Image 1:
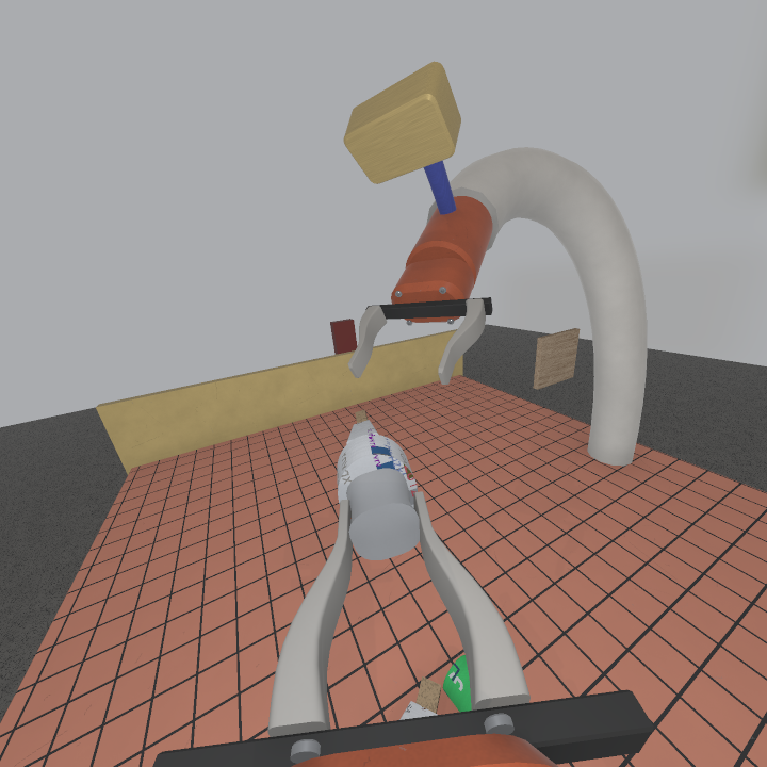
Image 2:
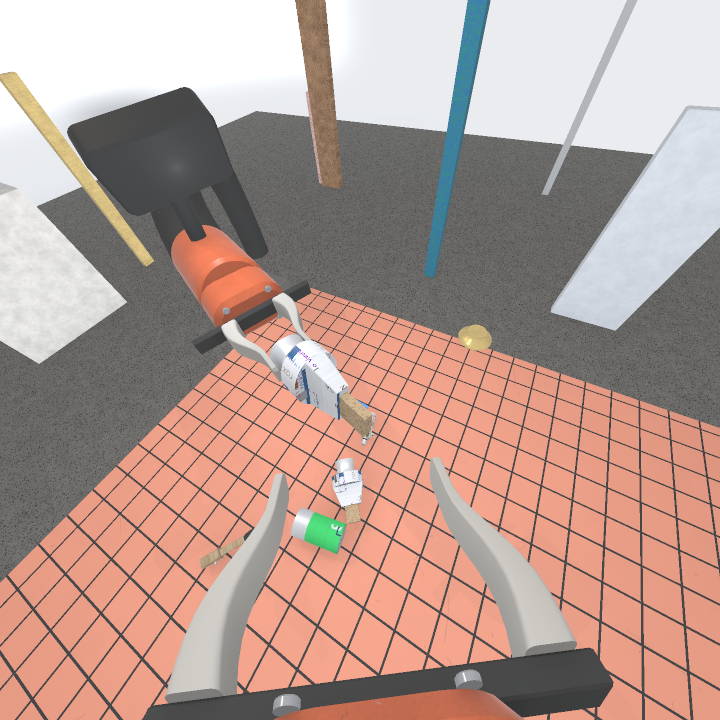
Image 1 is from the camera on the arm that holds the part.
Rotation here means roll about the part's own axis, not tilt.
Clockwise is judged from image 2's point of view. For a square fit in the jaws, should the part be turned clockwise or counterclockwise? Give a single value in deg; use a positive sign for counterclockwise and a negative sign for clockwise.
11

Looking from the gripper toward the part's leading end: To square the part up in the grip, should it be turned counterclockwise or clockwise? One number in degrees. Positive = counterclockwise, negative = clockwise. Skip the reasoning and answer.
-11

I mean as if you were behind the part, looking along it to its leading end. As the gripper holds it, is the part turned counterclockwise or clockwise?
Counterclockwise

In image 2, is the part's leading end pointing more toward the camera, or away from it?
Toward
